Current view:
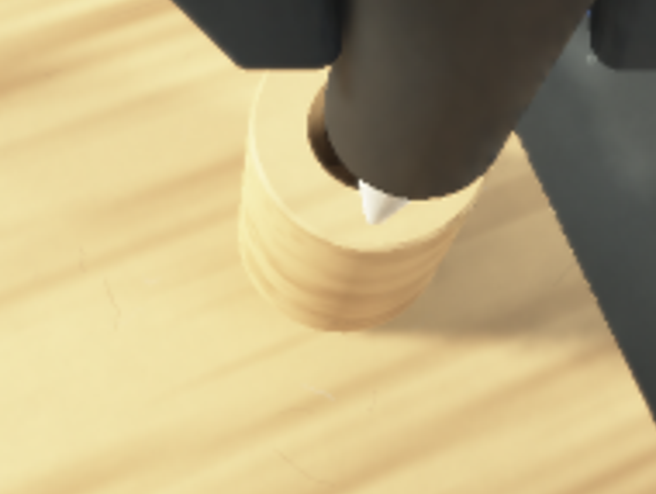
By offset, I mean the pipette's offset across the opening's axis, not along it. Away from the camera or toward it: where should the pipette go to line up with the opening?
Away from it
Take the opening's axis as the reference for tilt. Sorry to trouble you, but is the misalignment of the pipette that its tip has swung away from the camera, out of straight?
Yes
